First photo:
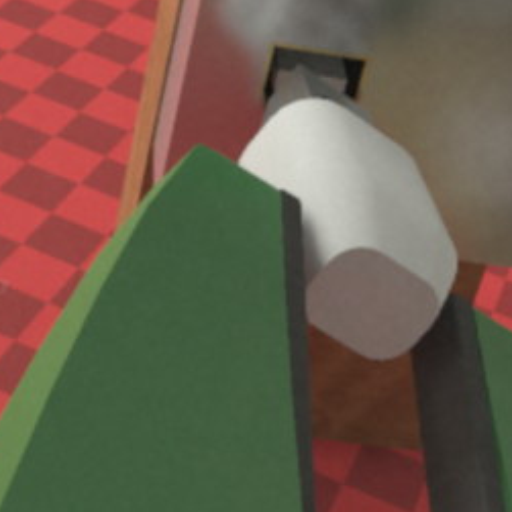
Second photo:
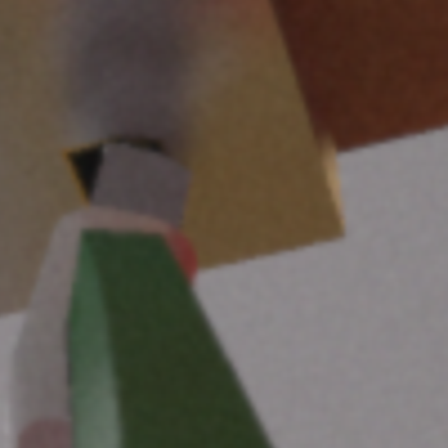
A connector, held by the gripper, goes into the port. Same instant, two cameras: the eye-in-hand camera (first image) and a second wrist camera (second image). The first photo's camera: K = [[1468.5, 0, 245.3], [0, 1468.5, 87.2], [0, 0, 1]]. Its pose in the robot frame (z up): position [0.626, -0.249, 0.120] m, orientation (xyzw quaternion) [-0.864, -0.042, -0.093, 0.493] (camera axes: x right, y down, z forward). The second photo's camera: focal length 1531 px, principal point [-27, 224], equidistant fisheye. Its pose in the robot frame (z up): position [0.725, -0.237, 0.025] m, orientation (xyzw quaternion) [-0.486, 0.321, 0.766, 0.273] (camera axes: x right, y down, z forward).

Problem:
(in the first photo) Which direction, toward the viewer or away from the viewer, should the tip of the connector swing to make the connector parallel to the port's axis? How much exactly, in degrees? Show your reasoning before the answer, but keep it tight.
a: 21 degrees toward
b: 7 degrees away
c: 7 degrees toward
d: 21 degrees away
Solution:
Tip at [307, 116]
30 mm back along its center line: [366, 288]
If it were straight, that would be at [342, 332]
The difference has a component of 37.2 px toward the viewer
At about 10.58 px/mm, that's 37.2 / 10.58 = 3.5 mm
Its tail end leans asin(3.5 / 30) = 7° that way, so its tip points away from the viewer
So: c

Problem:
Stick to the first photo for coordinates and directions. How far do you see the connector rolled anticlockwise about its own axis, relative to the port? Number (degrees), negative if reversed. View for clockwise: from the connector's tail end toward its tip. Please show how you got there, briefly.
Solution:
Across its tip, its midline runs from [283, 145] to [332, 86]
Matched to the port, that would run from [299, 151] to [316, 79]
So it's rolled about 27° clockwise
So: -27

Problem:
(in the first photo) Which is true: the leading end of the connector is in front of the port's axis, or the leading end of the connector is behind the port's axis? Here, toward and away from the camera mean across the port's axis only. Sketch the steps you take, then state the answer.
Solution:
The first photo: tip at [307, 116], port at [310, 89]
The second photo: tip at [145, 186], port at [125, 180]
Let g be the gap along the axis, d the offset away from the first photo's camera, and s the offset to the right in the first photo
s ≈ -0.6 mm
In the first photo it looks 2.3 mm out along the axis: 0.52 g + 0.85 d = 2.3
In the second photo it looks 0.4 mm out along the axis: 0.6 g - 0.54 d - 0.59 s = 0.4
Solving: g = 1.6 mm, d = 1.7 mm
So: behind

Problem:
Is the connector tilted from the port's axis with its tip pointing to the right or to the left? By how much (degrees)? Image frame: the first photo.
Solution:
left, 4 degrees

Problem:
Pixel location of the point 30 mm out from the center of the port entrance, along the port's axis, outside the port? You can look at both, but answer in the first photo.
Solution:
[345, 298]

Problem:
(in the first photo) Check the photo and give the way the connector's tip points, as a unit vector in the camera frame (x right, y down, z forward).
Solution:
[-0.10, -0.40, 0.91]

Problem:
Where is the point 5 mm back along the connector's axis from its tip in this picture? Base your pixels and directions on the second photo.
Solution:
[135, 223]

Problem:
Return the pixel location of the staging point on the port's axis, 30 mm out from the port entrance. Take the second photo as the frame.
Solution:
[108, 433]

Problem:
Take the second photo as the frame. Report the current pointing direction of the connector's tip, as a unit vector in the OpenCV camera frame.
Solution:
[0.25, -0.63, 0.74]

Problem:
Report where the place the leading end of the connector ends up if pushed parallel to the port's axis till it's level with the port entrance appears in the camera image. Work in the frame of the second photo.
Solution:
[146, 175]

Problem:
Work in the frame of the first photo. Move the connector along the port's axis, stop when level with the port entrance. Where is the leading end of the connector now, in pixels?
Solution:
[306, 106]

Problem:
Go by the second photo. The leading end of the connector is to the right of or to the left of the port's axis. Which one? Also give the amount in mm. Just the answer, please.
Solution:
right, 1.7 mm

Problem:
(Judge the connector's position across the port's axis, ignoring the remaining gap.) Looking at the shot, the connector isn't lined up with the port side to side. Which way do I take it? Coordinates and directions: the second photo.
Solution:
Left
